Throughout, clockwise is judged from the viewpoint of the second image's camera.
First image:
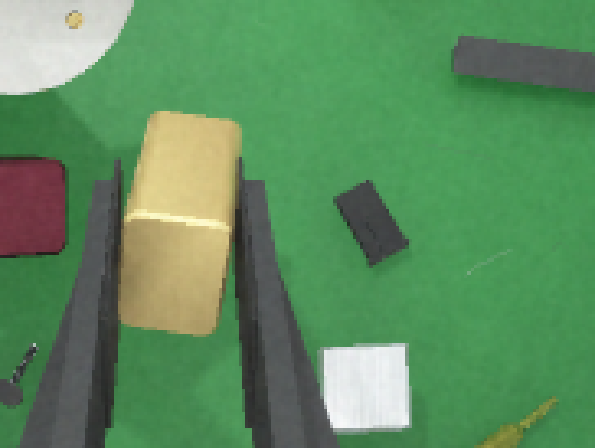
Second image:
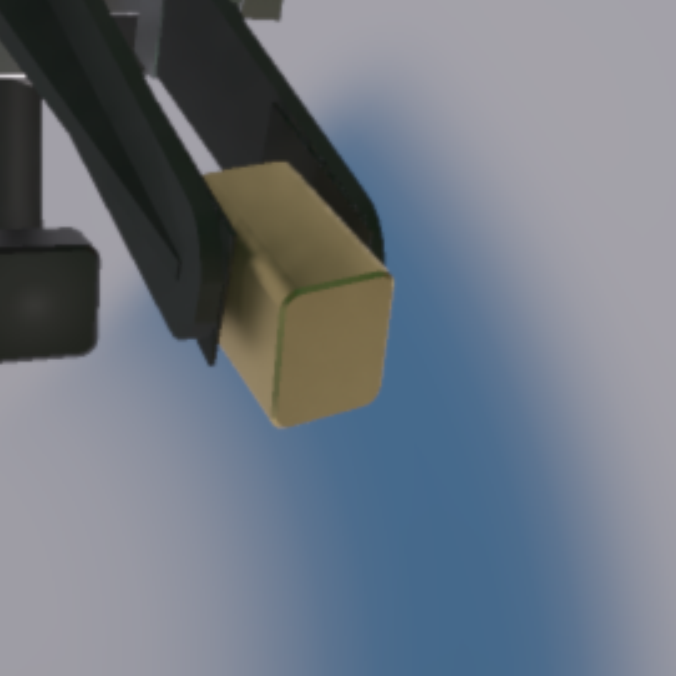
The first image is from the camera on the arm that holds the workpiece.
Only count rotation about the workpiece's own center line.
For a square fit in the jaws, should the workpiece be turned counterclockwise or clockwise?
Clockwise
